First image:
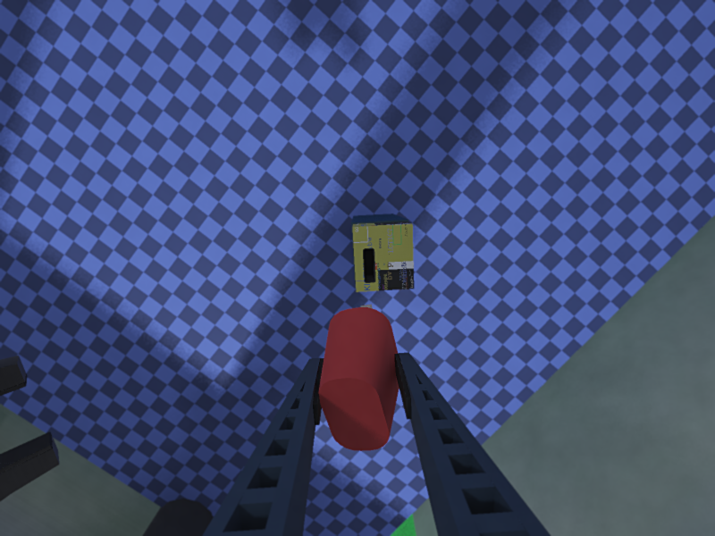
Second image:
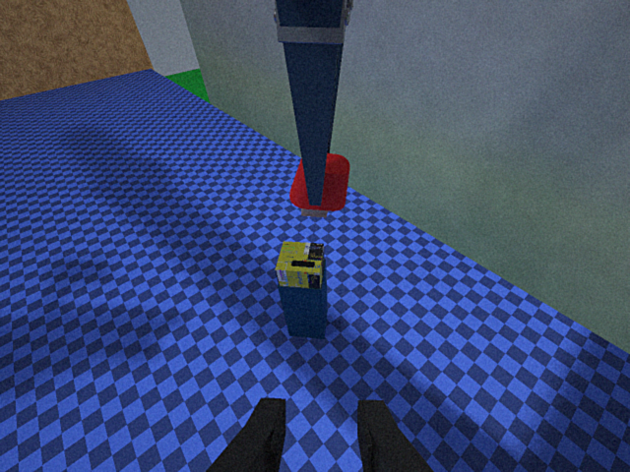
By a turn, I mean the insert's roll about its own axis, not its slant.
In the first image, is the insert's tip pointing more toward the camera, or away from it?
away

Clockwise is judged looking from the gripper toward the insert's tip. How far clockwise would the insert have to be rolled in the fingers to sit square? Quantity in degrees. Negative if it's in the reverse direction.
11.1

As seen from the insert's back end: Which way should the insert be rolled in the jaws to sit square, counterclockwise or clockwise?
clockwise
